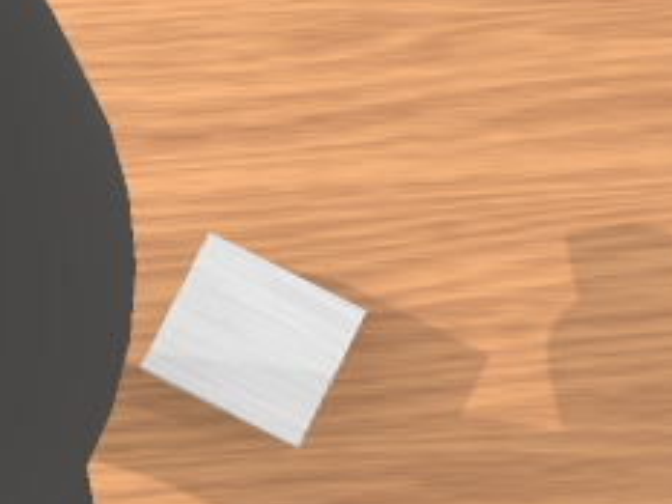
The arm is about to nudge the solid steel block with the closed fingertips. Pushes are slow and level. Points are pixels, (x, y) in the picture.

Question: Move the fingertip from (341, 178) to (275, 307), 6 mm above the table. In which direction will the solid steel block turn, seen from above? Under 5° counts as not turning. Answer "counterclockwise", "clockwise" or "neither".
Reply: neither
